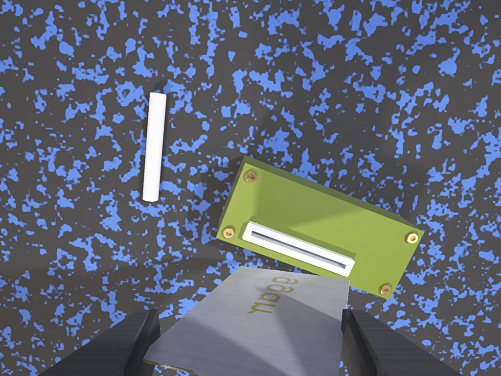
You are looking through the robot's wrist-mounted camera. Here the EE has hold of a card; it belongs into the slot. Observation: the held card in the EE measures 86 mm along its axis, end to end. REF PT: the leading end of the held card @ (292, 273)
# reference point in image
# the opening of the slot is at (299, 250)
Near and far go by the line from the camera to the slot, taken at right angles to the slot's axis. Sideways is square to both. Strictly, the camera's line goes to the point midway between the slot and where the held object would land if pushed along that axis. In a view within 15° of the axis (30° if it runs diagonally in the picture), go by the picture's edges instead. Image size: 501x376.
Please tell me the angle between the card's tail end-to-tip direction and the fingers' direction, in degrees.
21°

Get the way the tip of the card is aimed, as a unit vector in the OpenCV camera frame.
[0.31, -0.09, 0.95]

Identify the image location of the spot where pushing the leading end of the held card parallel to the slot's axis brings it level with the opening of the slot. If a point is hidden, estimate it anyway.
(287, 256)

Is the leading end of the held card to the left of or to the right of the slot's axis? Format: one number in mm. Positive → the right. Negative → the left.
-7.4

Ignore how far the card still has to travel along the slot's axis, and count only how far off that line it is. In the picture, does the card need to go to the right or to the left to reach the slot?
It needs to go to the right.

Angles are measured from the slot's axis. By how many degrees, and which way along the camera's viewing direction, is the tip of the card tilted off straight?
14° away from the camera

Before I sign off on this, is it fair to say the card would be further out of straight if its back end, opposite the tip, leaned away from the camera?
No

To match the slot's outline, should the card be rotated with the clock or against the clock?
with

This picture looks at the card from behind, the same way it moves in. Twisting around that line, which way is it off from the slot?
Counterclockwise.

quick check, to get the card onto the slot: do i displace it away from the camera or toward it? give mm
toward the camera, 1.1 mm

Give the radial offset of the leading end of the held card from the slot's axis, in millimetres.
7.5 mm
